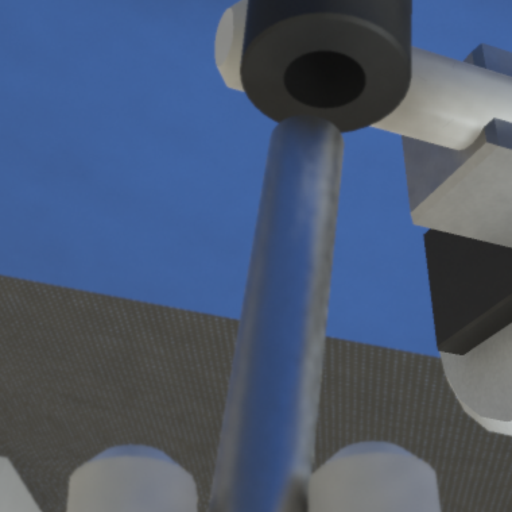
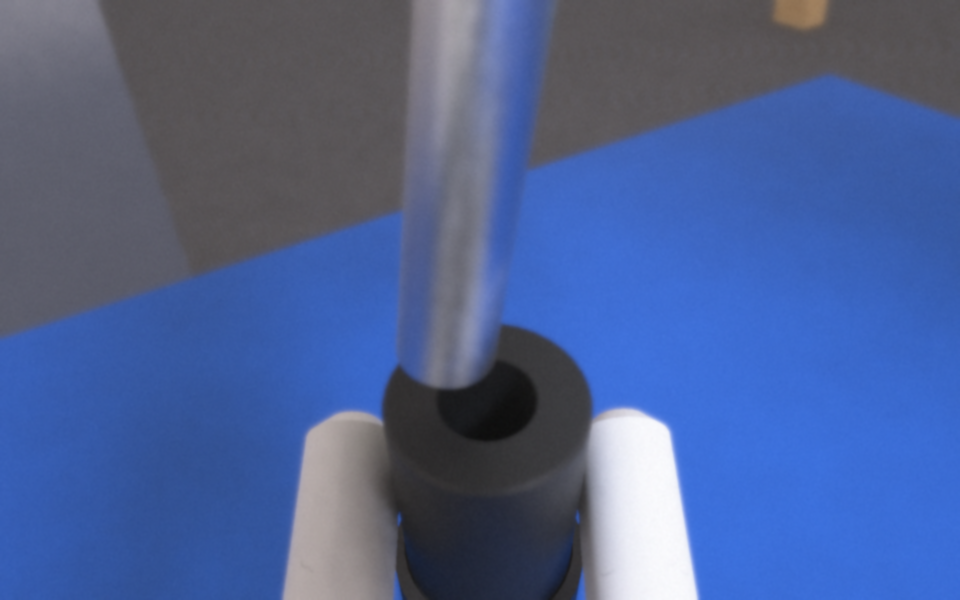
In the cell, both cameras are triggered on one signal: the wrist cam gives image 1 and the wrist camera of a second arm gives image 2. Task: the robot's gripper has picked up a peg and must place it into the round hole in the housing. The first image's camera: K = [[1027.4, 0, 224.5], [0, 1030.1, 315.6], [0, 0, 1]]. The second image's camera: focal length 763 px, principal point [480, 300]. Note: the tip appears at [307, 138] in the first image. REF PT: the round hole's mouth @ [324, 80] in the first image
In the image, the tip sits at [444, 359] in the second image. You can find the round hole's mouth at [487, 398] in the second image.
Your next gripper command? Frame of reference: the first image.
Tilt the peg's rear end 2° right and 9° away from the camera, pivoting on its tip. Shift the peg 1.3 mm right and 3.0 mm towards the camera. Then guide it straight in.
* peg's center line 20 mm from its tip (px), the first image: [288, 285]
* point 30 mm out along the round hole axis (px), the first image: [308, 336]
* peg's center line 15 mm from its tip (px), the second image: [463, 196]
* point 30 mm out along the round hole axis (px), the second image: [483, 68]
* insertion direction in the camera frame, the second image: [0.01, 0.69, 0.73]
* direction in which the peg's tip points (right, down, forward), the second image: [-0.11, 0.75, 0.65]
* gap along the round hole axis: 5.2 mm
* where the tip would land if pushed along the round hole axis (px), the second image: [447, 399]
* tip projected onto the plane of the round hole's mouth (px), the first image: [310, 99]
